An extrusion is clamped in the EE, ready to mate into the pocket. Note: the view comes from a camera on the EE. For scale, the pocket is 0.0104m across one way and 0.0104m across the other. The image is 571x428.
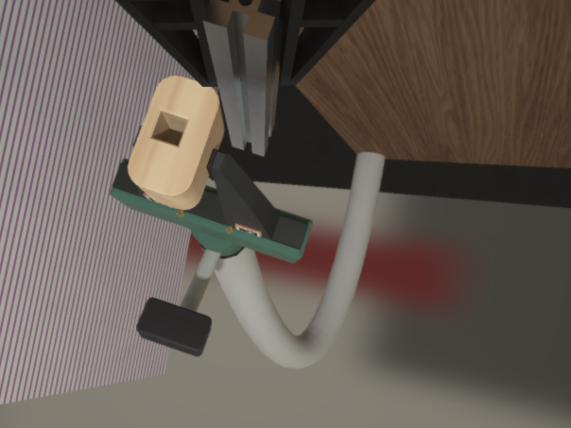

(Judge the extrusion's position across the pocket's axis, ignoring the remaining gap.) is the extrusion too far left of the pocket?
no
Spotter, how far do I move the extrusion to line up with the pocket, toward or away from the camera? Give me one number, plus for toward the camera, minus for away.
-20 mm
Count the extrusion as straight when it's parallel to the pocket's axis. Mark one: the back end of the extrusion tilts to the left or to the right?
left
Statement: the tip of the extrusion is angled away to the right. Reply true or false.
true
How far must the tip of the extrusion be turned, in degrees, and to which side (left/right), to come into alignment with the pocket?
2 degrees, left
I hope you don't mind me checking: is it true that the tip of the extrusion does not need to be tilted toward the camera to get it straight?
No
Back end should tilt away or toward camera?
away
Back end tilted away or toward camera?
toward
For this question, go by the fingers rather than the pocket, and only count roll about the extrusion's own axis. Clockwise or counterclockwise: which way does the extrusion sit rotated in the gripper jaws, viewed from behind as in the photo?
Clockwise
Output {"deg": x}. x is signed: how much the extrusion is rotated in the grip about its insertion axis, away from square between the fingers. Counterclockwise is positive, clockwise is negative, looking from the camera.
{"deg": -19}
